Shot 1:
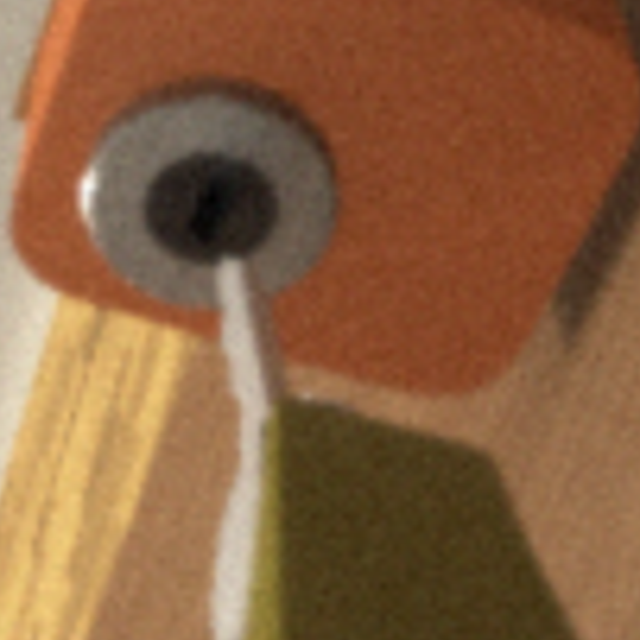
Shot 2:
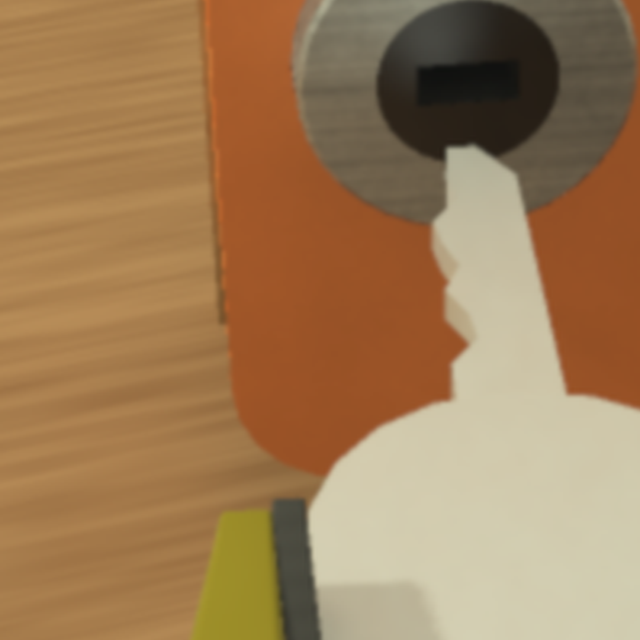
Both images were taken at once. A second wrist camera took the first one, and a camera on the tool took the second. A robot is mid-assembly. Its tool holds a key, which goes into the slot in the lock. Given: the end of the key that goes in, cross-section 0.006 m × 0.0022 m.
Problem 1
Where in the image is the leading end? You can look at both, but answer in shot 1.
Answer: (232, 267)
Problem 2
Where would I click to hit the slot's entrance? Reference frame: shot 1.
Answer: (211, 210)
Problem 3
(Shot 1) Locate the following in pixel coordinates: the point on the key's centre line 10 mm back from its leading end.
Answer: (248, 343)
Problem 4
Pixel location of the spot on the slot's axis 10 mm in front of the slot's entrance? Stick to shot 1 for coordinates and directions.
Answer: (208, 276)
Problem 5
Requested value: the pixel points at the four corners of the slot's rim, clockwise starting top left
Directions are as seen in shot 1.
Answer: (208, 175), (239, 184), (214, 244), (183, 234)
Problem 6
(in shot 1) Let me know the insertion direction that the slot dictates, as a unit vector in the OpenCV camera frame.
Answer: [-0.03, -0.40, 0.92]
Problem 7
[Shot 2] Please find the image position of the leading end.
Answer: (460, 161)
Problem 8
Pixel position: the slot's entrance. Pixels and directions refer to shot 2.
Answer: (467, 82)
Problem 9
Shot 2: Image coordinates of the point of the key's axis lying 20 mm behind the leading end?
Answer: (504, 381)
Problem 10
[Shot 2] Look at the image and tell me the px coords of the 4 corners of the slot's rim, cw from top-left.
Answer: (415, 65), (519, 59), (519, 99), (416, 105)
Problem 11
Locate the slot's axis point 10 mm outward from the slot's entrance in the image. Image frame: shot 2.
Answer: (490, 156)
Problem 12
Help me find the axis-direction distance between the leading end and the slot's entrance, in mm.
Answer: 6
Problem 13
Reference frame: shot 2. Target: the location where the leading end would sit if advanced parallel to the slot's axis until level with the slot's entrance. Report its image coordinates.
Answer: (448, 118)
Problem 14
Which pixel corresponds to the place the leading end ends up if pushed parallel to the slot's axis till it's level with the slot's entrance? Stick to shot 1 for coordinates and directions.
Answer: (233, 229)
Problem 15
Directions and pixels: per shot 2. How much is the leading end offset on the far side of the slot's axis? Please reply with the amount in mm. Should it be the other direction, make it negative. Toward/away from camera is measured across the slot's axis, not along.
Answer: 2
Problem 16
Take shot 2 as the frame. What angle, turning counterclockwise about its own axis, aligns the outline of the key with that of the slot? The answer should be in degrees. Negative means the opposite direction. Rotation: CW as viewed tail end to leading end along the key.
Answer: 1
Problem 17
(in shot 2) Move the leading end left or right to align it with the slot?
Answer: Right
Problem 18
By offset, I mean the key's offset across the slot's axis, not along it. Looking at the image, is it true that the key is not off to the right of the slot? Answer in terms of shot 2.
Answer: Yes
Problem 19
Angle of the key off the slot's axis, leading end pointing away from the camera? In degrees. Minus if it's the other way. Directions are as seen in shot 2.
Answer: -8
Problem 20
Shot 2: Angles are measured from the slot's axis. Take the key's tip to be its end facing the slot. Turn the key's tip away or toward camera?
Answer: away
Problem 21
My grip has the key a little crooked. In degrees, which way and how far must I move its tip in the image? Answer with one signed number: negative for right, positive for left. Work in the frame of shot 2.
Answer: 3°
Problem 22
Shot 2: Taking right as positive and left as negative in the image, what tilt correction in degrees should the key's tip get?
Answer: -3°
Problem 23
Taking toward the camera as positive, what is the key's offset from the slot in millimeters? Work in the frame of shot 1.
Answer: -2 mm
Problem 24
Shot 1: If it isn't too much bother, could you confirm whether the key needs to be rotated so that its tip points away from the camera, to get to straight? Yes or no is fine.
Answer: Yes
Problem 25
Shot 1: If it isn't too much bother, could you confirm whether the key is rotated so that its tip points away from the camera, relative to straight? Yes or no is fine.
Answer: No
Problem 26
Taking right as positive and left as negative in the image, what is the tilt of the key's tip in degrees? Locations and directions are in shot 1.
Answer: -8°
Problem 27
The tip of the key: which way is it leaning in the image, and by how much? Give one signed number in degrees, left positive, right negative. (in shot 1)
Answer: 8°
